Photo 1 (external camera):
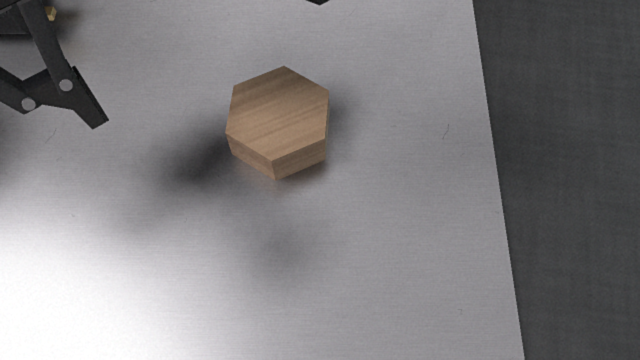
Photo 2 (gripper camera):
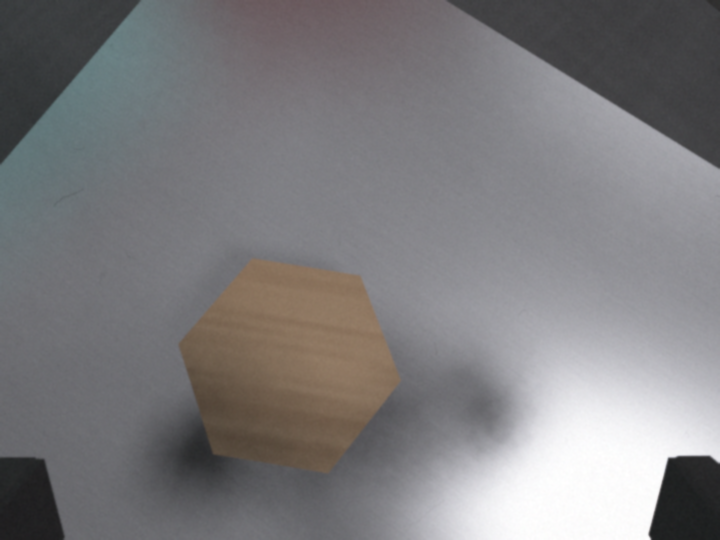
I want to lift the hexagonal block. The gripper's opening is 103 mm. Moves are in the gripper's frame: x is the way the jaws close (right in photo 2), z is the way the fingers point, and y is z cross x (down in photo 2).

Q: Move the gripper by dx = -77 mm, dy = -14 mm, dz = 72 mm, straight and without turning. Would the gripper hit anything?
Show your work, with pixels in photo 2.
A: Path of the gripper's tip: (357, 496) to (92, 274)
Height above the table: 51 mm to -5 mm
After 57 mm, a finger hits the hexagonal block at (400, 380).
Answer: Yes.
